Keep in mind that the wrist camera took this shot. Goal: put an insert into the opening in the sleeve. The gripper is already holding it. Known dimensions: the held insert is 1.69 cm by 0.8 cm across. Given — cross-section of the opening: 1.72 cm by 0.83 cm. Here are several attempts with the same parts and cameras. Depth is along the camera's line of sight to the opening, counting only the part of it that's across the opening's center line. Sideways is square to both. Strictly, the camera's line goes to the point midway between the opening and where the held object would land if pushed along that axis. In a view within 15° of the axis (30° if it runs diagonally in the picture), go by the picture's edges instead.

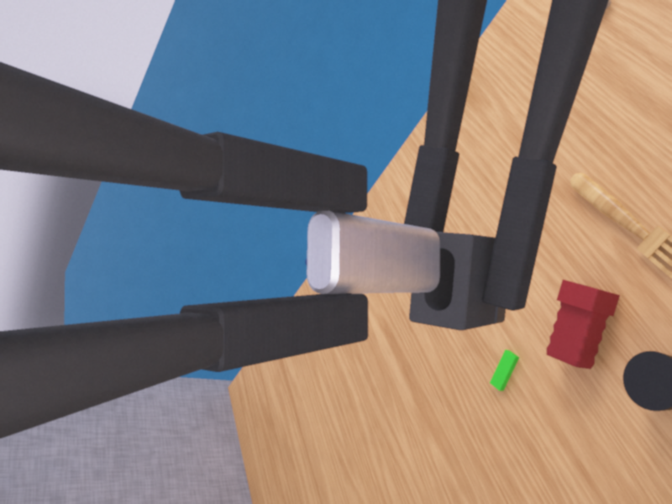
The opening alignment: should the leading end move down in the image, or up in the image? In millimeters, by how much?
Down, 5 mm

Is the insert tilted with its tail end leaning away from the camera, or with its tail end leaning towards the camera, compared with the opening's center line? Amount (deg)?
Towards, 0.2 degrees

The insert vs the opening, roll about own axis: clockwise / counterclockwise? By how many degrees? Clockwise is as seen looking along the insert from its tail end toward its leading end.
Counterclockwise, 5.6 degrees

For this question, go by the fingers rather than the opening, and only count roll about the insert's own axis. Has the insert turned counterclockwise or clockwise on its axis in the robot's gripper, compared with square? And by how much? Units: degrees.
0.0 degrees

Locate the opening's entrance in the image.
[439, 279]

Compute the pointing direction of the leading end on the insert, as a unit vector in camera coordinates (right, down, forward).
[0.59, 0.06, 0.80]

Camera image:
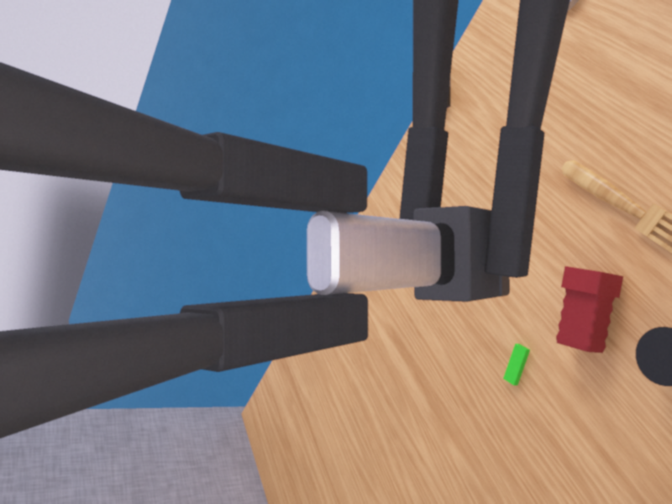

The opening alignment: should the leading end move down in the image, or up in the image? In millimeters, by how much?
0 mm

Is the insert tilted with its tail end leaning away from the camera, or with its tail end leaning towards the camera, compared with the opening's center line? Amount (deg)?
0.0 degrees

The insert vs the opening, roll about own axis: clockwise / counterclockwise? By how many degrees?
0.0 degrees

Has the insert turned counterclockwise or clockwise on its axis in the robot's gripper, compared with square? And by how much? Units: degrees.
0.0 degrees

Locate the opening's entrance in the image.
[440, 253]

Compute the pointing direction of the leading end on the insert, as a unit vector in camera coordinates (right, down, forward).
[0.60, 0.01, 0.80]

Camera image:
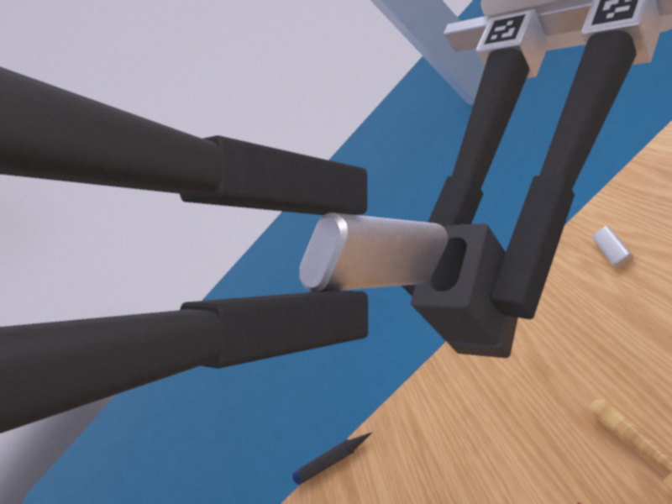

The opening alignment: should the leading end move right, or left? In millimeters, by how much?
Right, 3 mm

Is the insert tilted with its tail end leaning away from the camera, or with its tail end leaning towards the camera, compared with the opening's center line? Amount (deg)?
Towards, 25.9 degrees

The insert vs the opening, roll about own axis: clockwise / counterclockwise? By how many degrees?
Clockwise, 28.3 degrees

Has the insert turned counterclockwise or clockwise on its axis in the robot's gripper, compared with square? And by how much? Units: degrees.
Clockwise, 28.3 degrees

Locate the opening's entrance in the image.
[448, 263]

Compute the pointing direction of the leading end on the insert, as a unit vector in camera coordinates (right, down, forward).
[0.60, 0.01, 0.80]

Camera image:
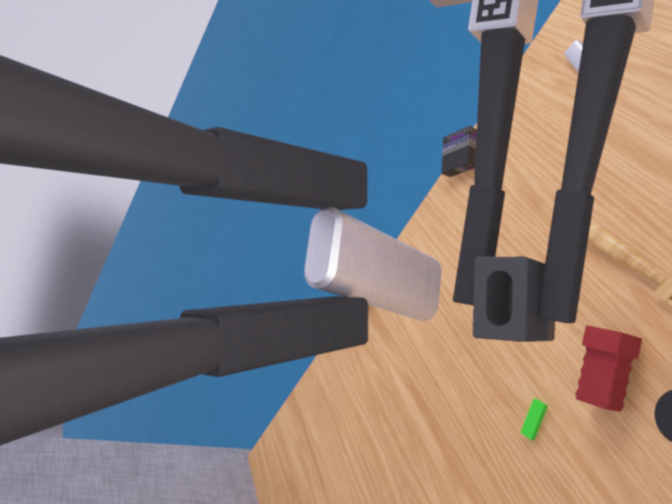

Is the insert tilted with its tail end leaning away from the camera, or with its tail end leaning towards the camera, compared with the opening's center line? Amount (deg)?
Away, 0.9 degrees

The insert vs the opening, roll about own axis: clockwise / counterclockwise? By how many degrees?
0.0 degrees

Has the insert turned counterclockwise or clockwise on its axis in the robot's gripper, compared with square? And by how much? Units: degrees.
0.0 degrees

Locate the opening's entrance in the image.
[499, 297]

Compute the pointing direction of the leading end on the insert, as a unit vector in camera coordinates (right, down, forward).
[0.59, 0.24, 0.77]

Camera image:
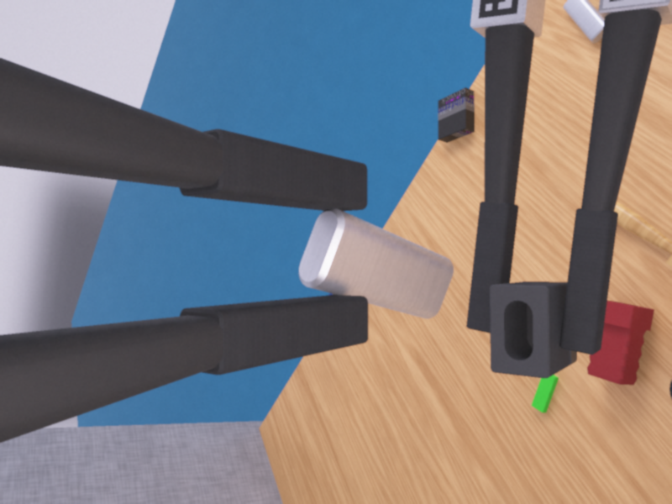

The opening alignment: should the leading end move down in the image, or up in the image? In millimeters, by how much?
Down, 15 mm

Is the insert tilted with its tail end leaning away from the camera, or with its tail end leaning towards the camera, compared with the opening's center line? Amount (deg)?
Away, 0.8 degrees

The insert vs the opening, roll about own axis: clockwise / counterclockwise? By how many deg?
Clockwise, 17.4 degrees

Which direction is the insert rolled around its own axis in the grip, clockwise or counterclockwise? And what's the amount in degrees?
Clockwise, 17.0 degrees

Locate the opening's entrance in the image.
[518, 330]

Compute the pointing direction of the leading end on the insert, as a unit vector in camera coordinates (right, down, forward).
[0.64, 0.23, 0.74]

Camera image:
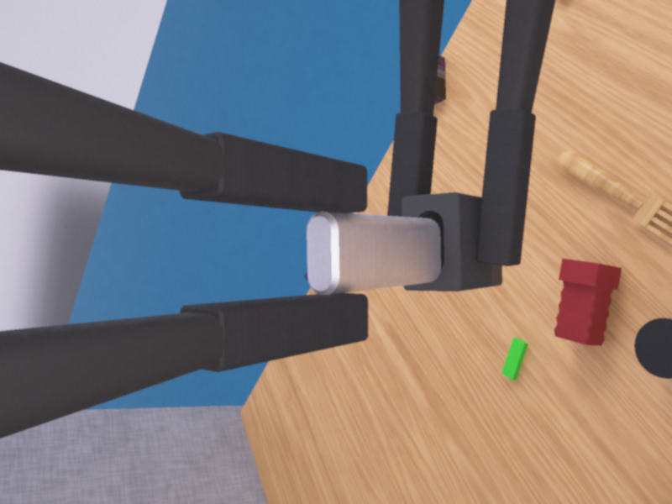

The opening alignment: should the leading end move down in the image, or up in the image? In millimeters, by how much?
Up, 2 mm

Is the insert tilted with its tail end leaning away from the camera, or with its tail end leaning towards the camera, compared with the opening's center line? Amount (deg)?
0.0 degrees

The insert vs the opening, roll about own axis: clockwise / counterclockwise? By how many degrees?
Clockwise, 0.5 degrees

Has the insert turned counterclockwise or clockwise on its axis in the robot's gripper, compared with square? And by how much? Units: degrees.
0.0 degrees

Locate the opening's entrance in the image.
[429, 242]

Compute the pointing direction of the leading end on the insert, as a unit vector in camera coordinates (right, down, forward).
[0.60, -0.01, 0.80]
